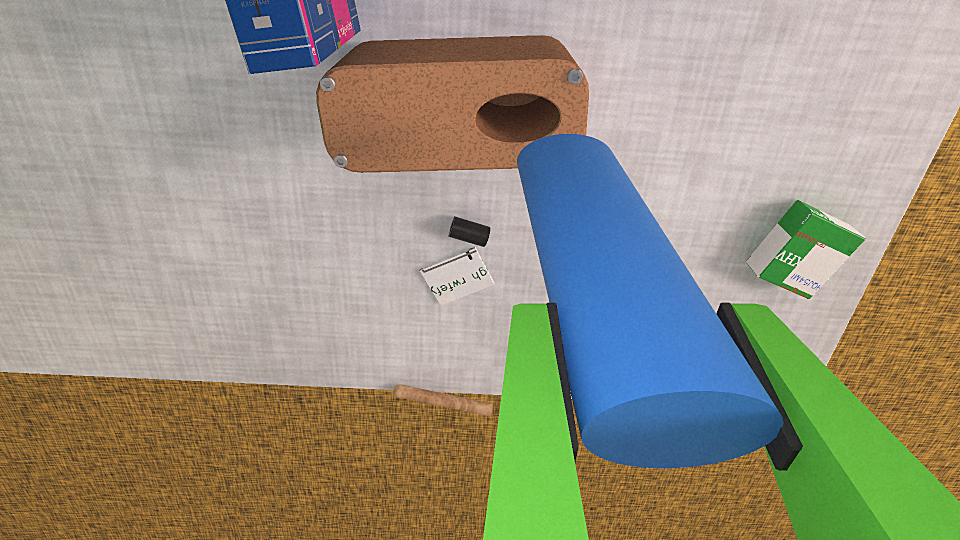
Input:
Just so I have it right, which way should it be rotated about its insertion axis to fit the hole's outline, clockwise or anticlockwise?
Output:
Anticlockwise
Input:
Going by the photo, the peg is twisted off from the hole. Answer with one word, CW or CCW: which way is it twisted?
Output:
CW
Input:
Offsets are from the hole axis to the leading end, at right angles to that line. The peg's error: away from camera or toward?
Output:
Away from the camera.
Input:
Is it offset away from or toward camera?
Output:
Away
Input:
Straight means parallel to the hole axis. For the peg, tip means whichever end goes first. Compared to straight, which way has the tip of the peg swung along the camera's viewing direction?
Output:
Toward the camera
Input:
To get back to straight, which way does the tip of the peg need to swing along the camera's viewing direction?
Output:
Away from the camera
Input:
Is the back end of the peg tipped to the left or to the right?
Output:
right
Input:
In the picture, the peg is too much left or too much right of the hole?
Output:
Too much right
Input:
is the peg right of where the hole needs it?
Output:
yes
